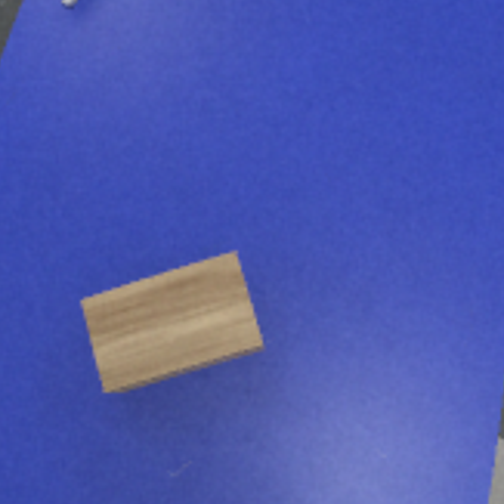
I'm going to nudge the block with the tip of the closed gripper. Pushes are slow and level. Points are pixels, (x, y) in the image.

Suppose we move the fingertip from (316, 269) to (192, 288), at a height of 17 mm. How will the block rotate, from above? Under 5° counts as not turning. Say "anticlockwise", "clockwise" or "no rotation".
anticlockwise
